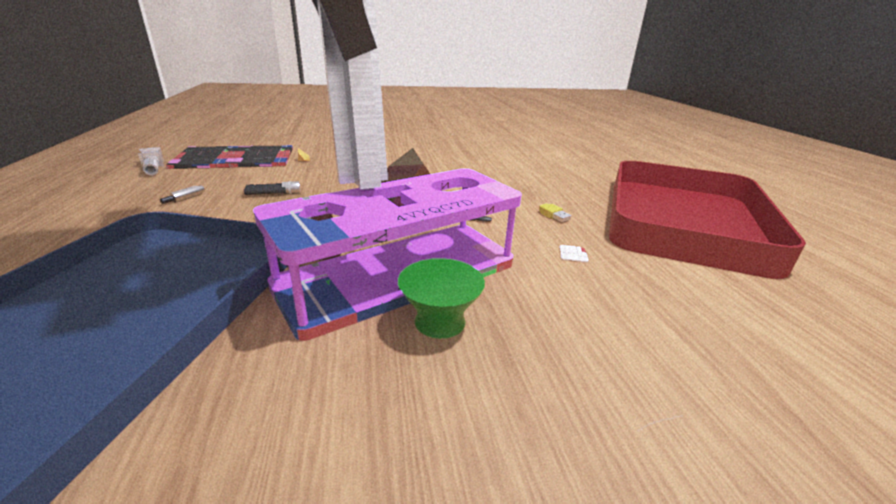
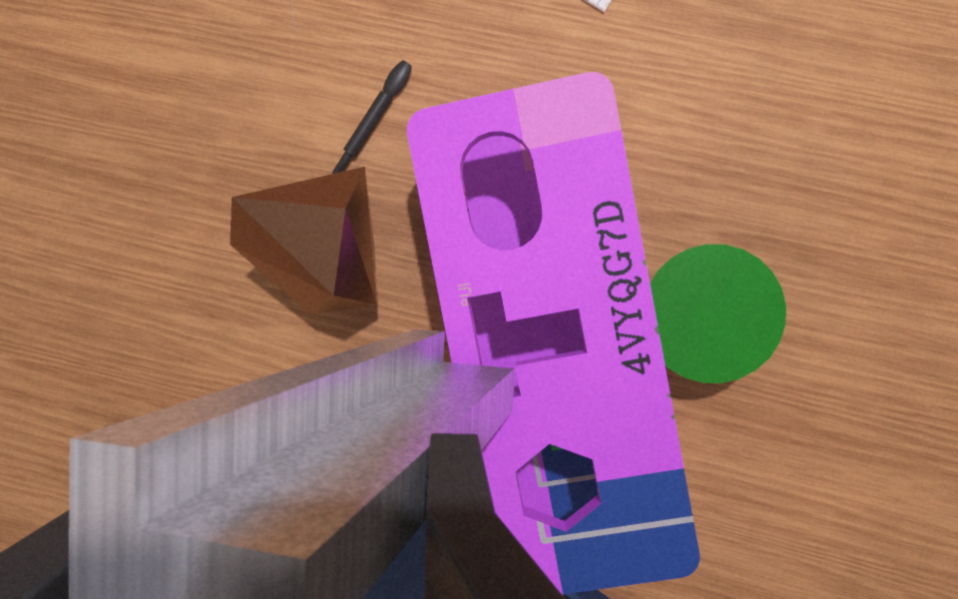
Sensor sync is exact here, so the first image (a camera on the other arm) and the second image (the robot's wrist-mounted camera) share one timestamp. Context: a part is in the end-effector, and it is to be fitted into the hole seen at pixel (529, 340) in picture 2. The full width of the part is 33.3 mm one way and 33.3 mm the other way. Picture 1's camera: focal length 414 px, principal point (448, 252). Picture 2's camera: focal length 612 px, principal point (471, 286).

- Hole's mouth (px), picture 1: (395, 196)
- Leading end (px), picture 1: (366, 183)
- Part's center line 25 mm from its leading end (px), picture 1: (362, 146)
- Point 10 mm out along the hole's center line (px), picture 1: (395, 181)
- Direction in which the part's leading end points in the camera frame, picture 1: [0.02, 0.94, 0.35]
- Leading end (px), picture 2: (462, 384)
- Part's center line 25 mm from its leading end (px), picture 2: (438, 401)
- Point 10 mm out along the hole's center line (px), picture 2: (529, 344)
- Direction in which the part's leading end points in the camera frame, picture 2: [0.25, -0.04, 0.97]
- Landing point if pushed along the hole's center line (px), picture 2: (463, 382)
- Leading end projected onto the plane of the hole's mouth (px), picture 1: (366, 187)
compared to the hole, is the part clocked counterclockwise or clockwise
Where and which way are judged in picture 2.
clockwise
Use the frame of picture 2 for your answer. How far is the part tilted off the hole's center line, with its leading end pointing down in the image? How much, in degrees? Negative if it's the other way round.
0.3
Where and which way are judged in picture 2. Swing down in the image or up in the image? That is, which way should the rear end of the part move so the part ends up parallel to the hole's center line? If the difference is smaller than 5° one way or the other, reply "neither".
neither
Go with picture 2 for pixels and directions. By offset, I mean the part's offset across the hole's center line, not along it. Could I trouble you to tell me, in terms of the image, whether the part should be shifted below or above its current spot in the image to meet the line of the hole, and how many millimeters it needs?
Above, 14 mm
